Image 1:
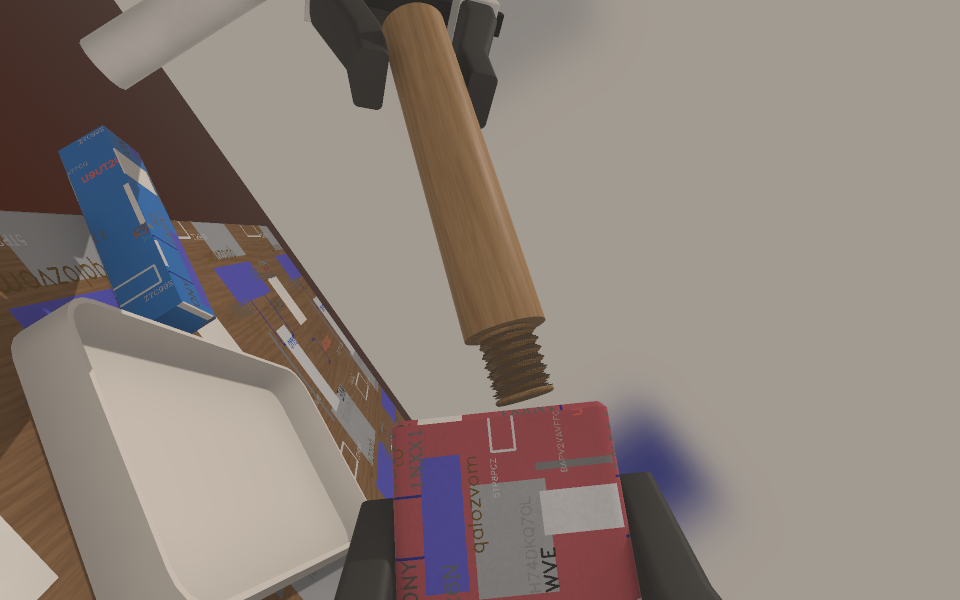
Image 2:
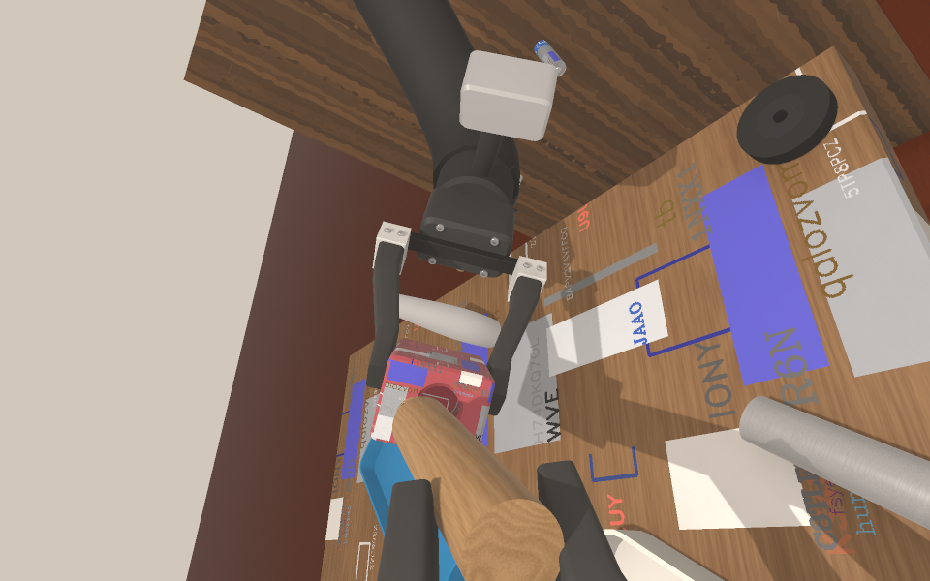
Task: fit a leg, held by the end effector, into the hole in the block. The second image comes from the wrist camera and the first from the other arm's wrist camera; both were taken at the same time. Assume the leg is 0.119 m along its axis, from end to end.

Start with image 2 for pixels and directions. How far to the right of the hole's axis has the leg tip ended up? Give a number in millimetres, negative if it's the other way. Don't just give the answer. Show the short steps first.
Tip at [414, 415], hole at [438, 407]
Gap along the axis ≈ 5.5 mm
Pushed straight in, it lands at [414, 412]
Its miss has a component of 23.7 px left
Scale that way ≈ 2.38 px/mm
Offset = 23.7 / 2.38 = 10.0 mm
Answer: -10.0

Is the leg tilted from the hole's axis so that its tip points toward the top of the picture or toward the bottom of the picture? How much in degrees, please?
down, 3°

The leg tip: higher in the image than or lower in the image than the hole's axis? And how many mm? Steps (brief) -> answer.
Tip at [414, 415], hole at [438, 407]
Gap along the axis ≈ 5.5 mm
Pushed straight in, it lands at [414, 412]
Its miss has a component of 4.2 px toward the bottom of the picture
Scale that way ≈ 2.36 px/mm
Offset = 4.2 / 2.36 = 1.8 mm
Answer: lower, 1.8 mm
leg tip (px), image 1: [525, 398]
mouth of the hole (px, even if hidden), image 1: [490, 422]
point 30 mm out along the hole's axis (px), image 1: [479, 306]
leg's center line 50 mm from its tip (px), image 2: [438, 449]
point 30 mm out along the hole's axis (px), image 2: [439, 428]
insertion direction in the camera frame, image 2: [-0.06, -0.02, 1.00]
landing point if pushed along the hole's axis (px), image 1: [528, 420]

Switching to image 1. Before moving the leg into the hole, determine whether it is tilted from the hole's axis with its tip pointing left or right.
right

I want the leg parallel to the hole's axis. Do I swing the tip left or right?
left

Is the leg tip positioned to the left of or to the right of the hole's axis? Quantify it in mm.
right, 9.2 mm

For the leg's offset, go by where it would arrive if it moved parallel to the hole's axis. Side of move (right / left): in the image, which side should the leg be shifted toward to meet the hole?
Left
